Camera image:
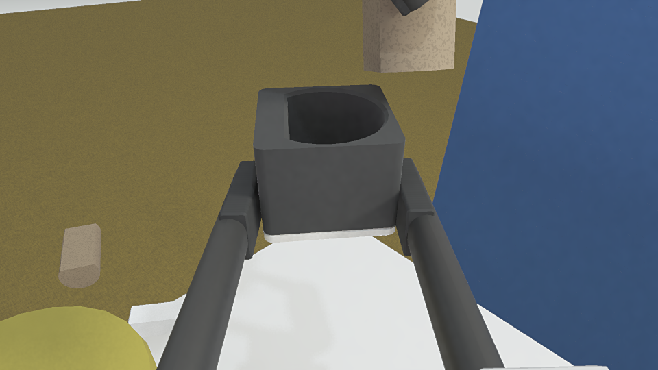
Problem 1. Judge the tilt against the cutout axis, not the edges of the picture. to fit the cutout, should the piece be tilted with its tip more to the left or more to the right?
left
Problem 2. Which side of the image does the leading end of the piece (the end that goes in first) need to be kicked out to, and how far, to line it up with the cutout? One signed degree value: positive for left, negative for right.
4°
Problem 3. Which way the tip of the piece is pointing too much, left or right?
It points too much to the right.
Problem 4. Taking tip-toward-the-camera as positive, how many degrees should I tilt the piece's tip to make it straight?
-18 degrees
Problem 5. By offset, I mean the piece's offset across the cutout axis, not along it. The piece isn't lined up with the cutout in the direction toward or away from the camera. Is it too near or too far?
Too far
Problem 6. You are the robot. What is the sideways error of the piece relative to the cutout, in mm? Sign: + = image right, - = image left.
+22 mm
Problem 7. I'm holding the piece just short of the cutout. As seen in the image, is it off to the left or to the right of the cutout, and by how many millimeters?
To the right, 22 mm
